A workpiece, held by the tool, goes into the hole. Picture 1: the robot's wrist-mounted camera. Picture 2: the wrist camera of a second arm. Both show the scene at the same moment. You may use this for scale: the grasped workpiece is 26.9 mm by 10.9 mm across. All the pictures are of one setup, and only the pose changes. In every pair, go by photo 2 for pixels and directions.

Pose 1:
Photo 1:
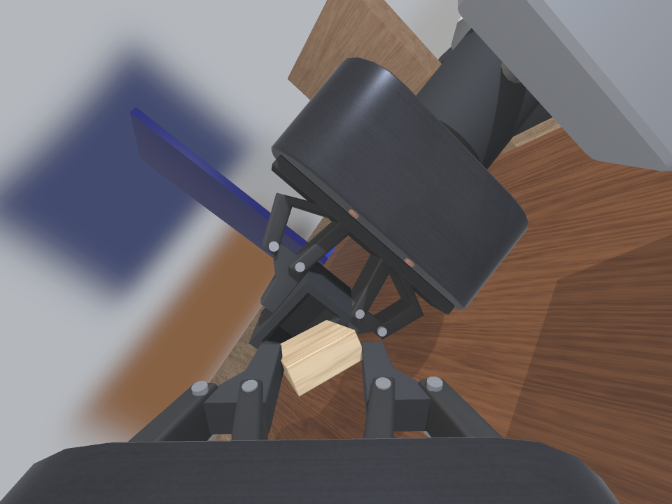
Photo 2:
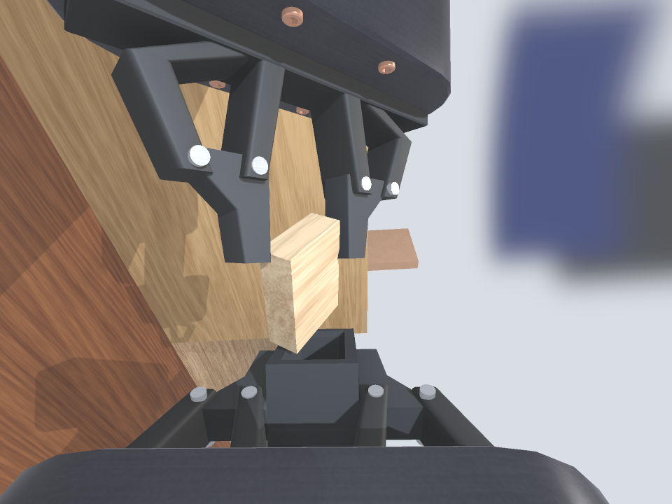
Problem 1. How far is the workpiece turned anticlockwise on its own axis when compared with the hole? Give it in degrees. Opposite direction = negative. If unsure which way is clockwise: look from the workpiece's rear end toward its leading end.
-28

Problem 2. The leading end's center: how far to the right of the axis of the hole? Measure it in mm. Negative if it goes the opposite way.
-3.8

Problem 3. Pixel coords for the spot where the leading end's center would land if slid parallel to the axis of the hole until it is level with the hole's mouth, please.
(306, 343)

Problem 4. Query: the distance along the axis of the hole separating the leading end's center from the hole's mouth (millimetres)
7.5 mm

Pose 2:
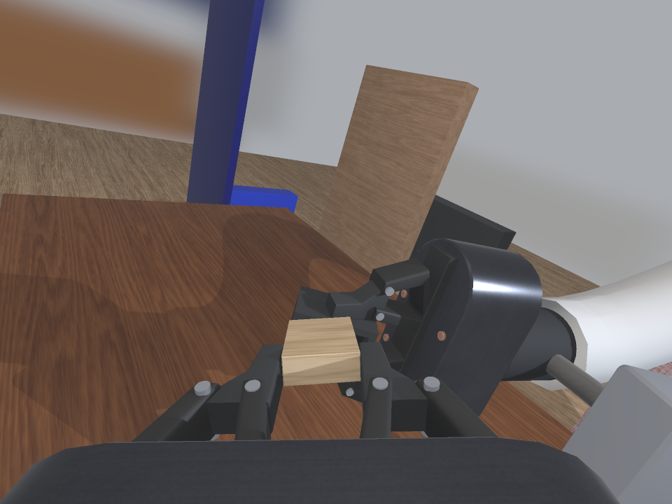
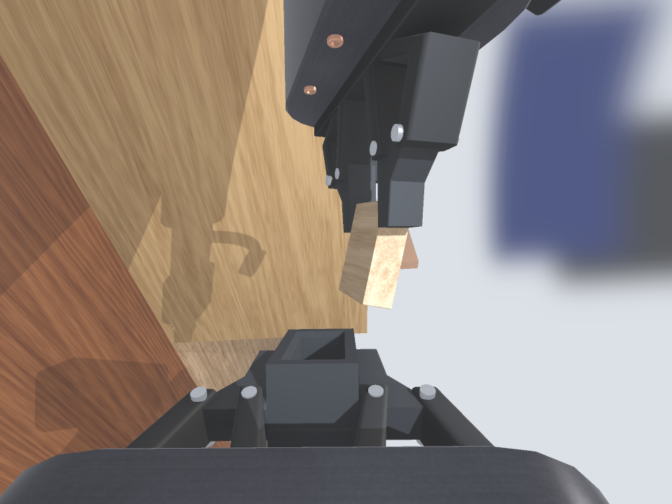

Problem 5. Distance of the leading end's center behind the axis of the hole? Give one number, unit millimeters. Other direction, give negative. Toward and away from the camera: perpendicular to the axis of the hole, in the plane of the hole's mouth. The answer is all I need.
8.4

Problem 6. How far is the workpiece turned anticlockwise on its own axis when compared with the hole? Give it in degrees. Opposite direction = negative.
18

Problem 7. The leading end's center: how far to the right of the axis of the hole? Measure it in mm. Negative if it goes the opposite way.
16.9

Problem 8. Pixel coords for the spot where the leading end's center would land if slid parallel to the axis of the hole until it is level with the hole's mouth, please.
(363, 336)

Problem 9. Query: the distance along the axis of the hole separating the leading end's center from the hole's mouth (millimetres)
14.2 mm

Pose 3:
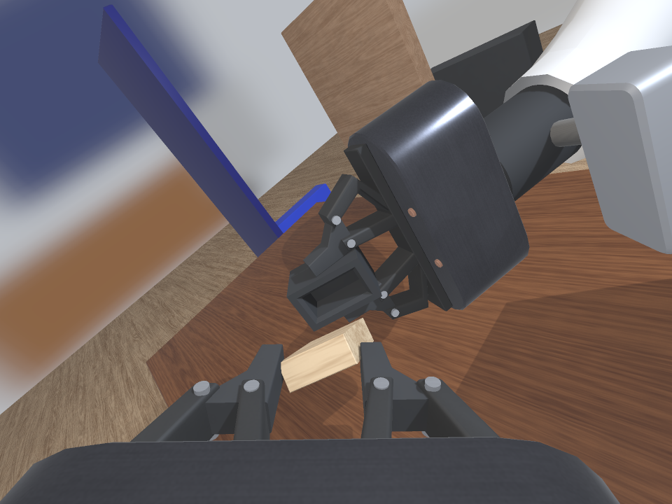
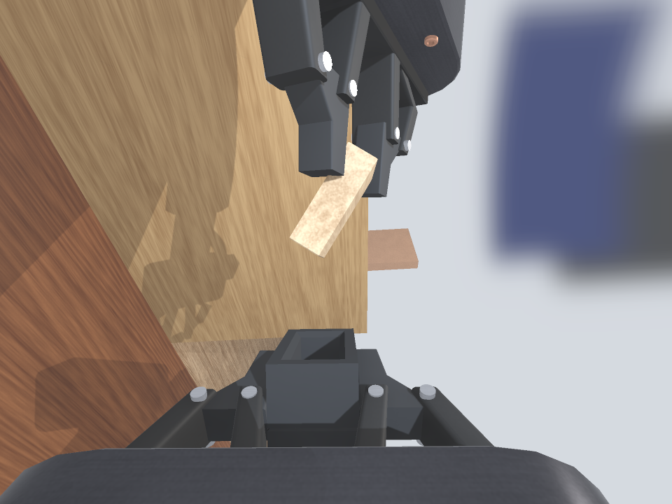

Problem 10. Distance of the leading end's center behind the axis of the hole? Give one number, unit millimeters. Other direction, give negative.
0.2

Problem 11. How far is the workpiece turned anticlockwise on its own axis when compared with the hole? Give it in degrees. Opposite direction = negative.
-1

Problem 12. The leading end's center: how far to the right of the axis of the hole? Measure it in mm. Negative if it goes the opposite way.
-2.5

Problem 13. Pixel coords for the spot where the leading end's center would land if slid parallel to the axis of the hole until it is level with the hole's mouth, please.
(310, 343)

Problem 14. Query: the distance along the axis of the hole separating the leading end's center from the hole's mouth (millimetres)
33.3 mm
